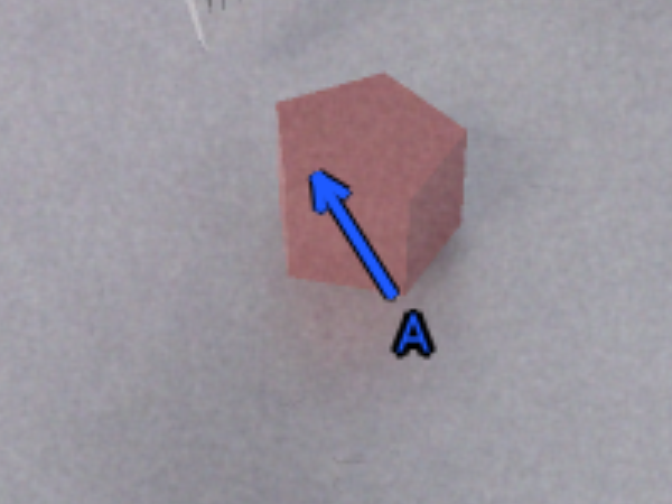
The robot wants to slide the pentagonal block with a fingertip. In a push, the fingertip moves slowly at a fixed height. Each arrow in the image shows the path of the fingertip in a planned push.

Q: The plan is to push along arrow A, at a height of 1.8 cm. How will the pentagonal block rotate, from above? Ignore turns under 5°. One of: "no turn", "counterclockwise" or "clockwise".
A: clockwise

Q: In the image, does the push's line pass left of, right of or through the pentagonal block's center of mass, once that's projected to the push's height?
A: Left of it

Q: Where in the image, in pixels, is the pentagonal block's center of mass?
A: [363, 184]

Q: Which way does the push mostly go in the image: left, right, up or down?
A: up

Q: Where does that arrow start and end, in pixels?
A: From [391, 293] to [318, 177]
